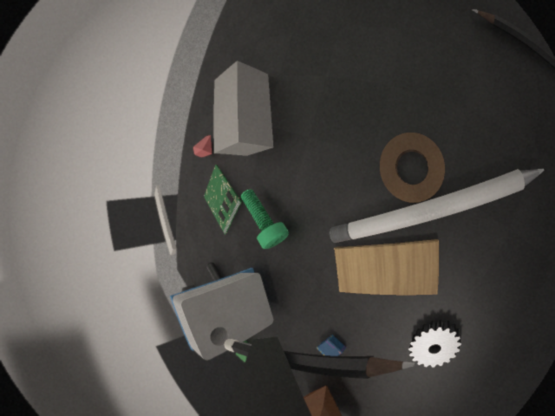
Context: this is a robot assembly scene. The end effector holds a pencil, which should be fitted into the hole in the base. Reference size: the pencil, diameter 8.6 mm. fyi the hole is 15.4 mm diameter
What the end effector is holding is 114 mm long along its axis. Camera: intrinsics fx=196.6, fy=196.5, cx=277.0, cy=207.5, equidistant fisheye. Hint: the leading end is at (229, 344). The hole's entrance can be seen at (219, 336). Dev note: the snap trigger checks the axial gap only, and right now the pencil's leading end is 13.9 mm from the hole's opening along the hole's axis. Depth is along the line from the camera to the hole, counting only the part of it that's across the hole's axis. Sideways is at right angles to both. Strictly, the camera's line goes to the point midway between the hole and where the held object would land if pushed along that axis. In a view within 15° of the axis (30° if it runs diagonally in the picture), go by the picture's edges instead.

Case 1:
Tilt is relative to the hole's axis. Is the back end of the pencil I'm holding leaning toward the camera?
Yes.
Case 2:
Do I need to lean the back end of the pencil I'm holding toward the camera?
No.
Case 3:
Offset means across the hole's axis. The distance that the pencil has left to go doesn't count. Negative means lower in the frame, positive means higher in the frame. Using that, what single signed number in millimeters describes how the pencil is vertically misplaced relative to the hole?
-2 mm
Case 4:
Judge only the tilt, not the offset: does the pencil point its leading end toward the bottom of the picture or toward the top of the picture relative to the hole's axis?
Down
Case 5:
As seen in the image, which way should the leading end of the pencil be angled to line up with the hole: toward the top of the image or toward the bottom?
top
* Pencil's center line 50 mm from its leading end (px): (275, 357)
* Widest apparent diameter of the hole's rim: 19 px
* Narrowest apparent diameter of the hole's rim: 18 px
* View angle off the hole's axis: 32°
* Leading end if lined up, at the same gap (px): (228, 341)
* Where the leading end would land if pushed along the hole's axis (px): (219, 338)
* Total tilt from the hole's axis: 10°
